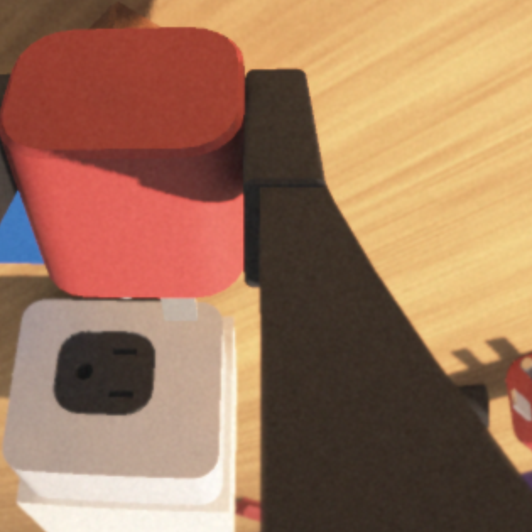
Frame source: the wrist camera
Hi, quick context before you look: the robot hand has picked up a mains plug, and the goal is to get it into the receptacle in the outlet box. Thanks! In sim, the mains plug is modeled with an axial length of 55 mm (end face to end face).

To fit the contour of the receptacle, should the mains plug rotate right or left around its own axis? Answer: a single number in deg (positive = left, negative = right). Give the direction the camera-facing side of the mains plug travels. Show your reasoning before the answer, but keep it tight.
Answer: Across its tip, its midline runs from (115, 289) to (198, 290)
Matched to the receptacle, that would run from (115, 289) to (198, 290)
So it's rolled about 0°
Final answer: 0

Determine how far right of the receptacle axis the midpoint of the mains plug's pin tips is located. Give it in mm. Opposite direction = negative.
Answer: 17.0

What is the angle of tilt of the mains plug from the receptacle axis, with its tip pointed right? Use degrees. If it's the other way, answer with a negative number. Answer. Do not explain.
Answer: -1

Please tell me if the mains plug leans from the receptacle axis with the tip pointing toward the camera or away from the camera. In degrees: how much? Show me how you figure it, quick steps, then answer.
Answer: If it were straight, the mains plug would be seen about 30° from end-on
It's seen about 33° from end-on
Its rear end leans 33 - 30 = 3° away from the camera, so its tip points toward the camera
Final answer: Toward, 3 deg

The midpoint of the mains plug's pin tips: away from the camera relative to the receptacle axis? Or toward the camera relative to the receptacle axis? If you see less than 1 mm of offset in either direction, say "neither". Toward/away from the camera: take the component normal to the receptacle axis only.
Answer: Toward

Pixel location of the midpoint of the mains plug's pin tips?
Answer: (157, 290)

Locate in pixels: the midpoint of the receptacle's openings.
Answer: (104, 371)

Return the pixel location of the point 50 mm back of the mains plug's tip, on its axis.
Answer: (125, 107)

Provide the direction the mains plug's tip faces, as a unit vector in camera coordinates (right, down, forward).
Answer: [0.05, 0.65, 0.76]

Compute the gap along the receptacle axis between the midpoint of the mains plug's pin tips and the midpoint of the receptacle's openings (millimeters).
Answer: 64.2 mm

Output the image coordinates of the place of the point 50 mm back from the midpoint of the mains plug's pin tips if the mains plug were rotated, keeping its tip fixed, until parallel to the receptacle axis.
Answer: (123, 120)

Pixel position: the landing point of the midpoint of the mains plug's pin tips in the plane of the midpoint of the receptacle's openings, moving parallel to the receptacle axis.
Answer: (182, 408)
